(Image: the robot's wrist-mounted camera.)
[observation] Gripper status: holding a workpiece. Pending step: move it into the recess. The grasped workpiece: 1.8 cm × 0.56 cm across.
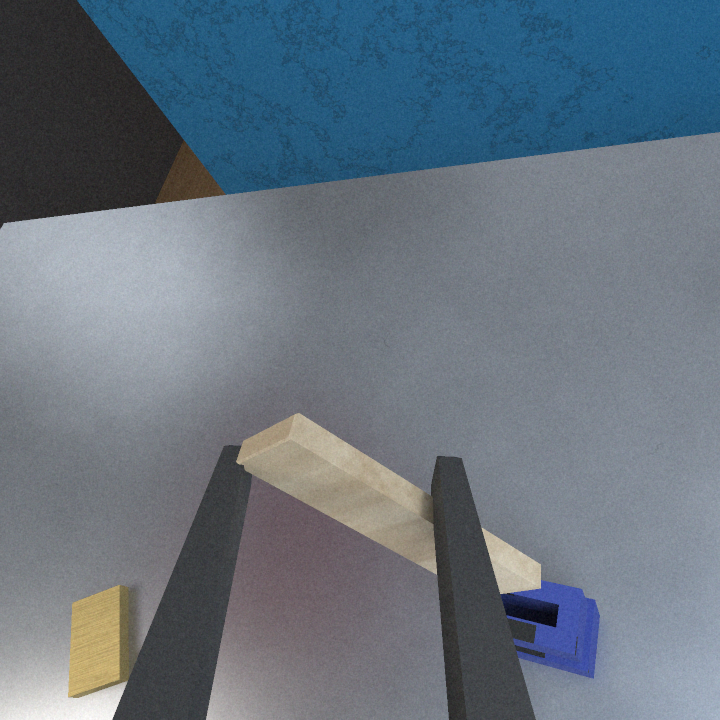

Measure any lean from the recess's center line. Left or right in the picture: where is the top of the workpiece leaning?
Left
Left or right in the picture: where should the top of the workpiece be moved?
Right
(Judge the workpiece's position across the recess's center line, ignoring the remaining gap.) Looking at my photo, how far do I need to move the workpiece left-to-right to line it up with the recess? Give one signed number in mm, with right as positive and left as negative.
-2 mm
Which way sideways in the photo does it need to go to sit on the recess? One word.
left
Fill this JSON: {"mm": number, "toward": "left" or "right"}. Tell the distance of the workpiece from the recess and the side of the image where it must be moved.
{"mm": 2, "toward": "left"}
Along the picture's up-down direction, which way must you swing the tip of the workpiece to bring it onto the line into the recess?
Upward
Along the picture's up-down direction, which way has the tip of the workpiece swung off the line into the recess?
Downward
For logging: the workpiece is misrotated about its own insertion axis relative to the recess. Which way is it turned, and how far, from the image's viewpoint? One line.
counterclockwise 12 degrees
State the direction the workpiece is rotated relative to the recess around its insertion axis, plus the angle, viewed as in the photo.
counterclockwise, 12°
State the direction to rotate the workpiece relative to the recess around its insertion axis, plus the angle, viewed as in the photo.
clockwise, 12°
